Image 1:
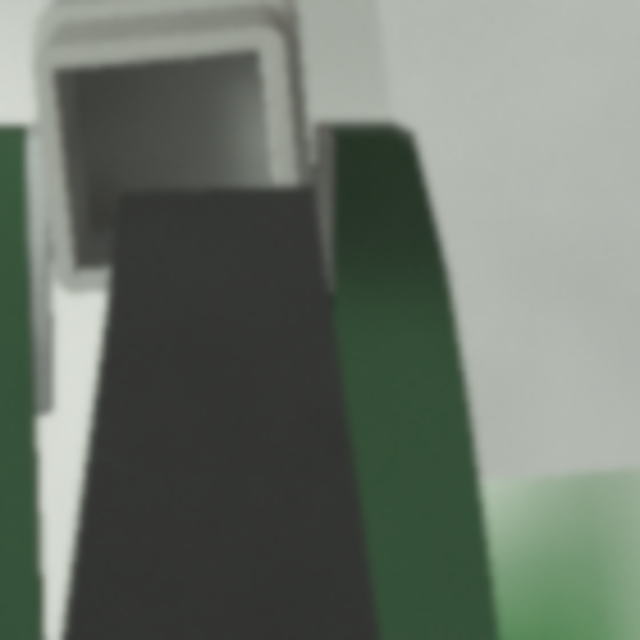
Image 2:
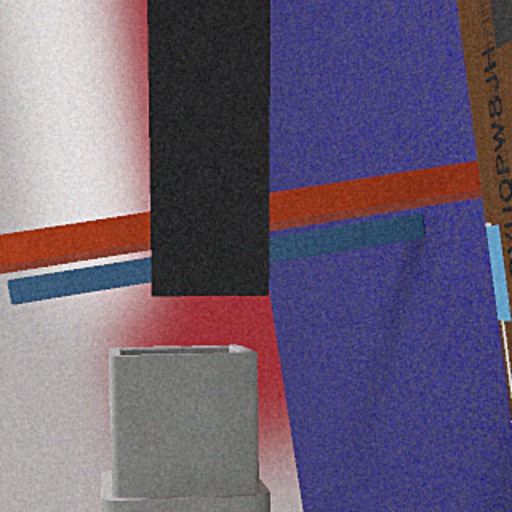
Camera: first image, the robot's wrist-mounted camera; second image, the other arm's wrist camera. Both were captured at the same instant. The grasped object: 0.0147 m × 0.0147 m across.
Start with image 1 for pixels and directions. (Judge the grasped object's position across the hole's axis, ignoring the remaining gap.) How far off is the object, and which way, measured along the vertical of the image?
8 mm toward the bottom

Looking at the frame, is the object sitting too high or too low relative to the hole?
Too low

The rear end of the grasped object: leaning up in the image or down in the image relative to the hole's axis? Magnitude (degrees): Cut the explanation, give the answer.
down, 4°

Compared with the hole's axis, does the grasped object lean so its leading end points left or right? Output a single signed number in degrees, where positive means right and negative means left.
-1

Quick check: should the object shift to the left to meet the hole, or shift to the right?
It should shift to the left.

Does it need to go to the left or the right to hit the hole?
left

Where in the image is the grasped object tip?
[220, 281]

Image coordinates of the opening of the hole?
[168, 161]

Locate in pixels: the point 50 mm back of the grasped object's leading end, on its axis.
[222, 512]

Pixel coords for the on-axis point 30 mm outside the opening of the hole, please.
[157, 230]

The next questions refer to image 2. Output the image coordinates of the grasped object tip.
[207, 291]

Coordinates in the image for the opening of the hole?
[179, 350]

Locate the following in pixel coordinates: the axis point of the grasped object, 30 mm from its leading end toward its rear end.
[206, 56]

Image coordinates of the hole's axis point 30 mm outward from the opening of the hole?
[175, 134]

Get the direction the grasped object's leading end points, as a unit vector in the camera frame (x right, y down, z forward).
[0.01, 0.99, 0.15]

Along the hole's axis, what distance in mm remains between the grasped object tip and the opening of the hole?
8 mm

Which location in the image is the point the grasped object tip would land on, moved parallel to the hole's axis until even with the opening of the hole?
[208, 353]

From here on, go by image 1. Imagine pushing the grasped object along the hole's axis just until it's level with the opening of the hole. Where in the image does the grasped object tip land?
[221, 261]

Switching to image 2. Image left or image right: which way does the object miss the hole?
Image right

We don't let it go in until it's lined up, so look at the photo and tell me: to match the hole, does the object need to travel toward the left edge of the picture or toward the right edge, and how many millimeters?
Toward the left edge, 4 mm
